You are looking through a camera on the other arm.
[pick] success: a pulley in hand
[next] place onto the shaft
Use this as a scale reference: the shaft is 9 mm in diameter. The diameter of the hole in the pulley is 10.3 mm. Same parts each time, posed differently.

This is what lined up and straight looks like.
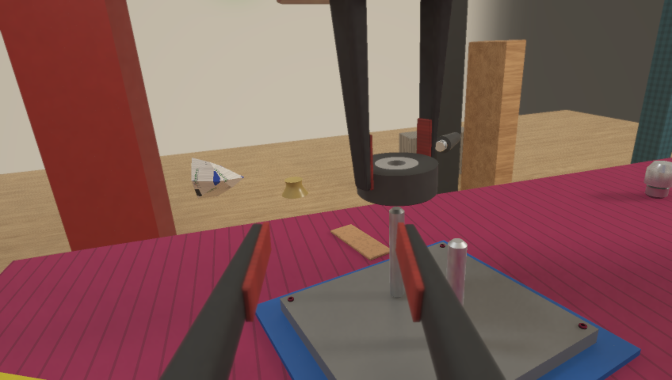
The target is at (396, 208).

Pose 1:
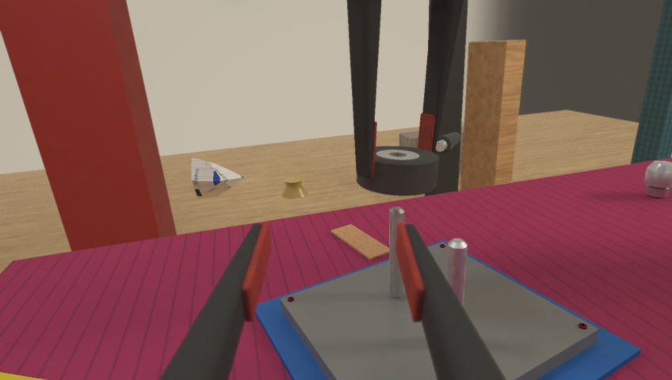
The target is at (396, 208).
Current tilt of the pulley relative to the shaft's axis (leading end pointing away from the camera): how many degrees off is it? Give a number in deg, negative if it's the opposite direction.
-2.4

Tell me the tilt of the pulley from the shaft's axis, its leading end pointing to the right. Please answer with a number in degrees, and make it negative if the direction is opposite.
-4.3

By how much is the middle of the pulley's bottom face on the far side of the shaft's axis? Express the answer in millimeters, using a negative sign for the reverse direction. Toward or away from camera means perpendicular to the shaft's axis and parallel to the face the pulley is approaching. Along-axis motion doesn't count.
3.2

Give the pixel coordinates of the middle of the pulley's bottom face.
(395, 183)

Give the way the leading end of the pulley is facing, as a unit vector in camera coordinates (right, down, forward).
[-0.02, 0.95, 0.32]

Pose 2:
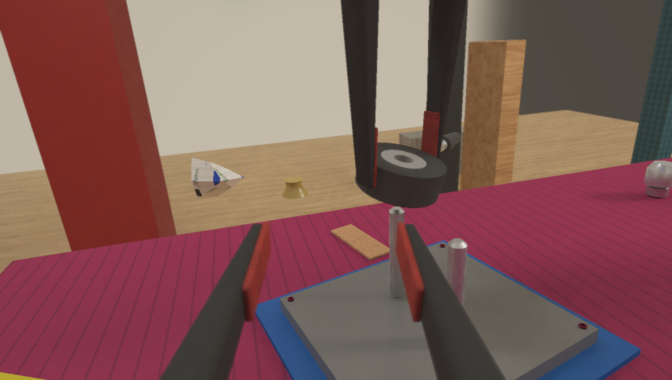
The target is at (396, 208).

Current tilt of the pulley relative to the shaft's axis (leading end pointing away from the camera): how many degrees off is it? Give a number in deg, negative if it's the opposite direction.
4.3

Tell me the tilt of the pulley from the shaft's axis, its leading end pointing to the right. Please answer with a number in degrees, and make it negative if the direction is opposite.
-13.7

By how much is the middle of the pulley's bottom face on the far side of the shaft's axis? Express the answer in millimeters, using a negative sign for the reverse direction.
-11.7

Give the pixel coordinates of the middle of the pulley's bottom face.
(395, 187)

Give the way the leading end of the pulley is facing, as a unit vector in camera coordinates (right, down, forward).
[-0.17, 0.88, 0.44]

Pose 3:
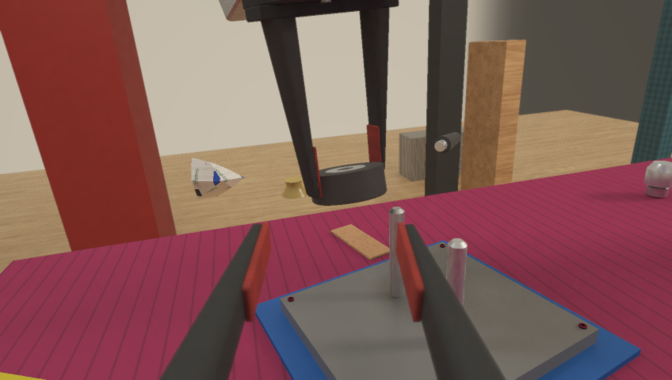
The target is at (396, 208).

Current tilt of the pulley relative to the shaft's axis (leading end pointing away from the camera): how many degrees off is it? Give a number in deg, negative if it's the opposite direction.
-10.4

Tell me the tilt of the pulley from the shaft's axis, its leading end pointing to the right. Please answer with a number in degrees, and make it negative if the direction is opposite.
6.5

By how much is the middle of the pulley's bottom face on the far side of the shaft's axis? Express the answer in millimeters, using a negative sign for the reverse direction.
8.0

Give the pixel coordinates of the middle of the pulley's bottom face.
(349, 196)

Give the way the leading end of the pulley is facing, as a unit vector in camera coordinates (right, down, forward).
[0.15, 0.97, 0.16]

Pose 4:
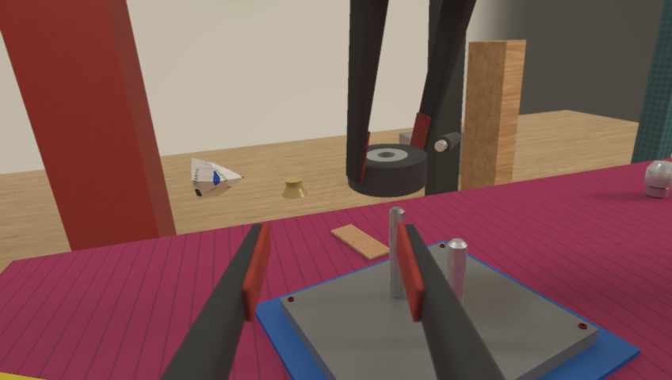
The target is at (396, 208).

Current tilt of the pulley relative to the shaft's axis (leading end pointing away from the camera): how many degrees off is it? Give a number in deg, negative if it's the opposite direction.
2.3

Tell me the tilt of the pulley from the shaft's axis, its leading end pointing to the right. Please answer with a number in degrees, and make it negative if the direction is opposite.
-0.3

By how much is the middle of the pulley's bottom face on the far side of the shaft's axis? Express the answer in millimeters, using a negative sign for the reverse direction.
6.4

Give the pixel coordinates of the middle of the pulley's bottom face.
(386, 182)

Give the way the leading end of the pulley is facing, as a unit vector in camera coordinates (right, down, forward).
[0.06, 0.92, 0.38]

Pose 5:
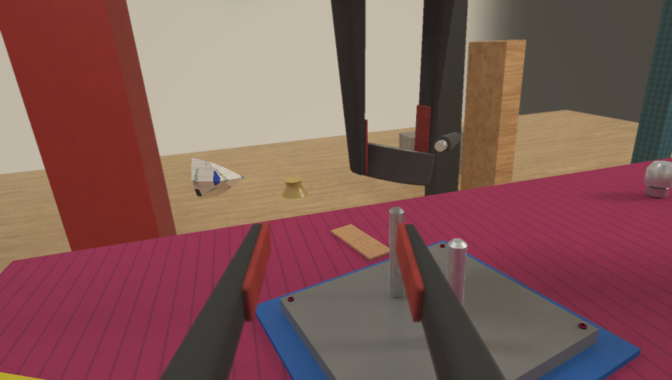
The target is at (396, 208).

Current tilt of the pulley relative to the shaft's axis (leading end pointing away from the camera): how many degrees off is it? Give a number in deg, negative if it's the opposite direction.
-13.1

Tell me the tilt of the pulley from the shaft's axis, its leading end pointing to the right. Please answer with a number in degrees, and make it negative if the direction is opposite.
-11.2

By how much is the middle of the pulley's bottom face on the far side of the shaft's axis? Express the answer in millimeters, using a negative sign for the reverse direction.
4.3

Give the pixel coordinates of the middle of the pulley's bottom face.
(389, 177)

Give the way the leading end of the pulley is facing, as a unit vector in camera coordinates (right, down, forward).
[-0.17, 0.97, 0.15]

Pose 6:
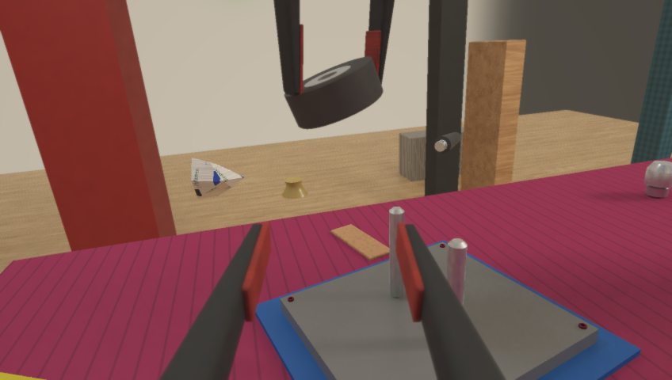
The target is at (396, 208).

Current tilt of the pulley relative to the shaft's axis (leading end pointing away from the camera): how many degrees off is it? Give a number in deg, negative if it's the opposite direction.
6.2

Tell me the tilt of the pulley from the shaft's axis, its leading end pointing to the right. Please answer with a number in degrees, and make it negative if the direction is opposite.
18.6

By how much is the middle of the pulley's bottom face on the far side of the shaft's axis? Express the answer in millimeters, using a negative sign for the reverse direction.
-16.8

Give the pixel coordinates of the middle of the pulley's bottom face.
(340, 108)

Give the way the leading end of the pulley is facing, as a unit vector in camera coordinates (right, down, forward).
[0.38, 0.84, 0.39]

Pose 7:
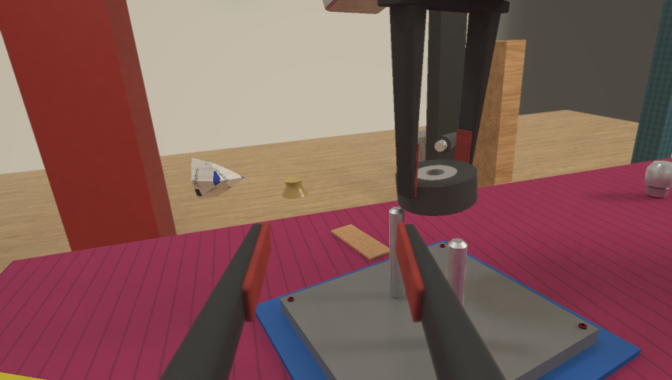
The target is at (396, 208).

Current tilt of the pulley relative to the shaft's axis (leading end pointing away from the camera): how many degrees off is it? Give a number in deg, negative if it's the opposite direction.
2.0

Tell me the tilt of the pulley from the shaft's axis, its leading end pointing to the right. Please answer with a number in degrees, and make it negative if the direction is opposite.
4.8

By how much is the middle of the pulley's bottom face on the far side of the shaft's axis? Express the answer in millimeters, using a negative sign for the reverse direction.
8.1

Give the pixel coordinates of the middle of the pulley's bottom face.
(436, 199)

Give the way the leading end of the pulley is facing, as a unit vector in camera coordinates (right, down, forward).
[0.14, 0.92, 0.36]
